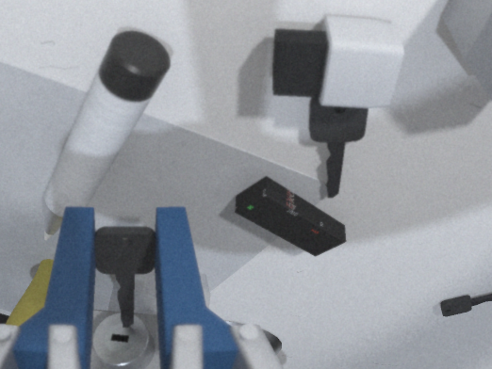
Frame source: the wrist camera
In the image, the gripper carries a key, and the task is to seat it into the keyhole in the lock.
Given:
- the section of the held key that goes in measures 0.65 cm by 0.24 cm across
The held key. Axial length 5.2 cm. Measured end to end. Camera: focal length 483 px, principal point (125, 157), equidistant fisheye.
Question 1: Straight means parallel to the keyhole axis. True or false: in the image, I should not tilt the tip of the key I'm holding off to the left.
True

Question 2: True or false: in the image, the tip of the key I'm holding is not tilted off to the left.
False

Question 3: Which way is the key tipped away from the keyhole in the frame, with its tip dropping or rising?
dropping

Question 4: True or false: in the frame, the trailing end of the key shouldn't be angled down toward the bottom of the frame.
False

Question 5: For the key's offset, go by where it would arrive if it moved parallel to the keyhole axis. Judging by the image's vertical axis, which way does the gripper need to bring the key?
Down

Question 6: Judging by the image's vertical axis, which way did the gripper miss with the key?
Up

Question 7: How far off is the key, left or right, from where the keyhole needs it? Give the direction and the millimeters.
2.6 mm right

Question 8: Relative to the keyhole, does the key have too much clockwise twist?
No.

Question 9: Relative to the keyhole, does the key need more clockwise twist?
Yes.

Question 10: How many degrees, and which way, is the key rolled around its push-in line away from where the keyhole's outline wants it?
13° counterclockwise.
